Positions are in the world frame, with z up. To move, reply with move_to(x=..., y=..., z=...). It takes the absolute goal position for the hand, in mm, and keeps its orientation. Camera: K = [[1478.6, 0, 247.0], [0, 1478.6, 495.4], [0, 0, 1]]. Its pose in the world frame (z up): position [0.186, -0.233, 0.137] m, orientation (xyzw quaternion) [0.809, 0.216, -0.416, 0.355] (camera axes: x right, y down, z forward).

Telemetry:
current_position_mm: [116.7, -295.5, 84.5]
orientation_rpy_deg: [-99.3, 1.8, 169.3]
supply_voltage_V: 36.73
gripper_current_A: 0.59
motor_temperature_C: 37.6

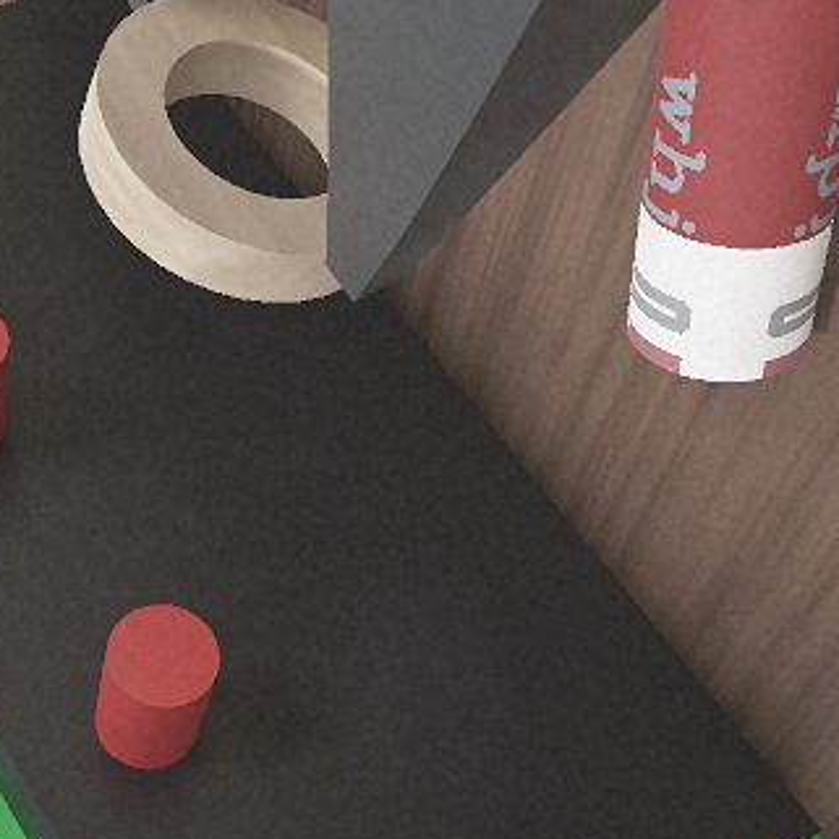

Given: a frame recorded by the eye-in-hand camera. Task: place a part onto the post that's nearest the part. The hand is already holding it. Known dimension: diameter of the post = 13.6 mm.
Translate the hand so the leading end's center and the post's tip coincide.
move_to(x=101.8, y=-377.3, z=80.5)

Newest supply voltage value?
36.73 V
